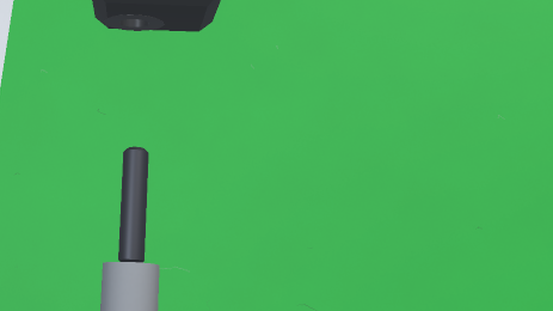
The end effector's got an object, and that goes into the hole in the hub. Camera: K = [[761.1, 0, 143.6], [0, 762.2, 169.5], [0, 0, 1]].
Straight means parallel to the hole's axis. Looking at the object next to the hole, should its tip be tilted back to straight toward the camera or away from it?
Its tip should be tilted back toward the camera.
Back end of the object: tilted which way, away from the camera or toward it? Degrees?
Toward the camera, 7°
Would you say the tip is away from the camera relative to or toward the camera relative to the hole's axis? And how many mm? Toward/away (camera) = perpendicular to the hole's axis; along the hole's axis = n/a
Toward, 0.8 mm
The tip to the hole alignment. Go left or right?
Left
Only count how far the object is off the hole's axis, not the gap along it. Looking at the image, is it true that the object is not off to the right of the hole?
No
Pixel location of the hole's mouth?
(134, 22)
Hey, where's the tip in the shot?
(136, 148)
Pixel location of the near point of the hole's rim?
(134, 18)
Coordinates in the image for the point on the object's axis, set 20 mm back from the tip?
(130, 277)
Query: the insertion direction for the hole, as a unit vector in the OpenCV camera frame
[0.03, -1.00, 0.07]
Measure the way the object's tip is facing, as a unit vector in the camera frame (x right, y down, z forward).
[0.04, -0.98, 0.20]
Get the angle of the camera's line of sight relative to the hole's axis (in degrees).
75 degrees
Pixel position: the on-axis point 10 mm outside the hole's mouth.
(132, 84)
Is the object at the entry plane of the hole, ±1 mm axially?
No
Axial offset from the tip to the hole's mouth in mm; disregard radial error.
20.2 mm
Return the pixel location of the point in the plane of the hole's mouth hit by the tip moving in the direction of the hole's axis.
(140, 21)
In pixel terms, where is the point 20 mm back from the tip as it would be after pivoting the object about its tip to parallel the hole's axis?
(131, 277)
